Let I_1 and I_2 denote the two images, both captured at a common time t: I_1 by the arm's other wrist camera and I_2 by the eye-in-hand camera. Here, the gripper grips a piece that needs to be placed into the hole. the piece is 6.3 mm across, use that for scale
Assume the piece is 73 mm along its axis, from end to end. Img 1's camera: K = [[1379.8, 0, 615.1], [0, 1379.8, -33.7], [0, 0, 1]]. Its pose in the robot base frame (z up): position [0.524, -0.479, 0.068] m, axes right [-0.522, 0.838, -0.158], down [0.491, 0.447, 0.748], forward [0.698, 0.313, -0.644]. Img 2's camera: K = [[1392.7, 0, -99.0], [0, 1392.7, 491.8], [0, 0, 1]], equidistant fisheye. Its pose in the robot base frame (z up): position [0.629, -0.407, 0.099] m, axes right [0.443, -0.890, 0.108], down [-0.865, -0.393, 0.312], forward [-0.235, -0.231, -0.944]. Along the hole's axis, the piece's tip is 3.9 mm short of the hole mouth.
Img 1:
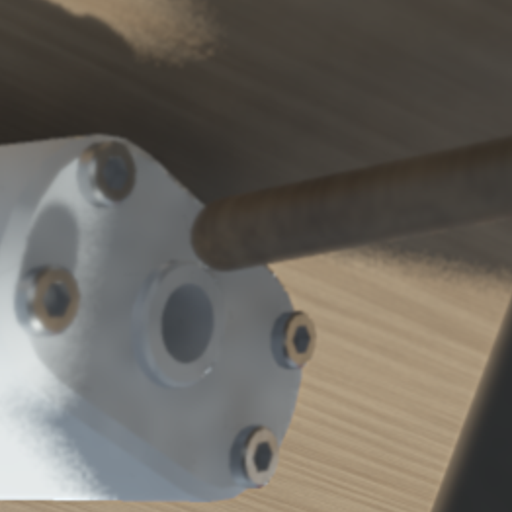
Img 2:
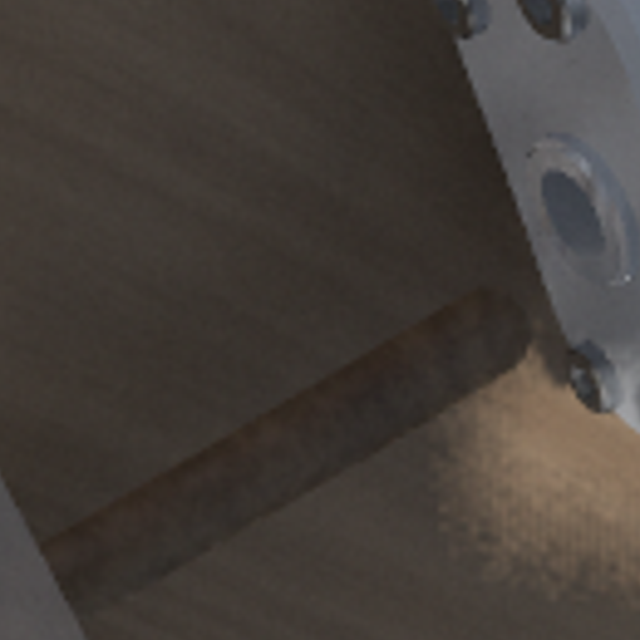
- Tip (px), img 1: (200, 240)
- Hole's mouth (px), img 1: (188, 323)
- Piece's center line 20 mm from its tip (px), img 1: (392, 201)
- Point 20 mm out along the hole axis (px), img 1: (378, 313)
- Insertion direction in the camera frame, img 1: [-0.91, 0.14, 0.38]
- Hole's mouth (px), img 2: (572, 216)
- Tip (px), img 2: (523, 310)
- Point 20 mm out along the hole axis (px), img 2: (326, 352)
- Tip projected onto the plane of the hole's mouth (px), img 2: (565, 286)
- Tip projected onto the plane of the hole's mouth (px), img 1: (165, 242)

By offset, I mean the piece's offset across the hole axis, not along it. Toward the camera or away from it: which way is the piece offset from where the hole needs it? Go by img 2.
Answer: Away

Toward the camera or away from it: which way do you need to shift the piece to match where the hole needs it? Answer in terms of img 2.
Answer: Toward

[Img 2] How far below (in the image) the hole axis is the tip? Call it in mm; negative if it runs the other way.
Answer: 3.9

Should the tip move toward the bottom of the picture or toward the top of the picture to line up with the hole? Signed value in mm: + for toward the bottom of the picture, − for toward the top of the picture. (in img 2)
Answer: -3.9

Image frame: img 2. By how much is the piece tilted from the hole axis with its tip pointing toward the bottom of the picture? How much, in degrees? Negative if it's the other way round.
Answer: -2

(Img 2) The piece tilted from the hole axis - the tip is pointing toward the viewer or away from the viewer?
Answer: Toward
